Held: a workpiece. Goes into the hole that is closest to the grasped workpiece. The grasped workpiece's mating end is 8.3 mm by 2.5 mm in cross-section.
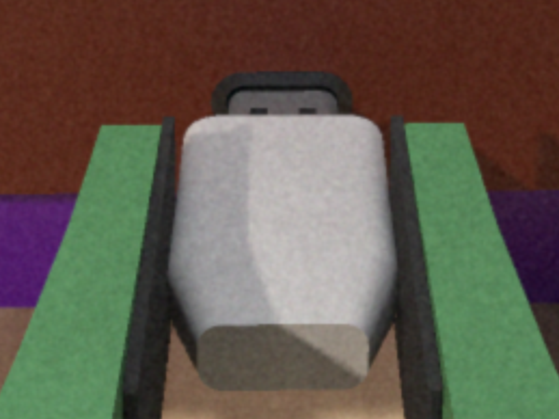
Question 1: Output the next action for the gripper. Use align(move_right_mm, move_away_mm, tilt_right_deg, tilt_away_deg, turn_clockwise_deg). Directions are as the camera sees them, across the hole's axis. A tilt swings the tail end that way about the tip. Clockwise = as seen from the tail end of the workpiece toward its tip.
align(-0.1, -0.1, 0, 0, 0)
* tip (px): (283,104)
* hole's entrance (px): (281,102)
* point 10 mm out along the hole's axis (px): (281,172)
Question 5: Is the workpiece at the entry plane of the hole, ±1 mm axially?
yes
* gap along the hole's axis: 0.2 mm
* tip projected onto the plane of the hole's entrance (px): (283,103)
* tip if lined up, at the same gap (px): (281,103)
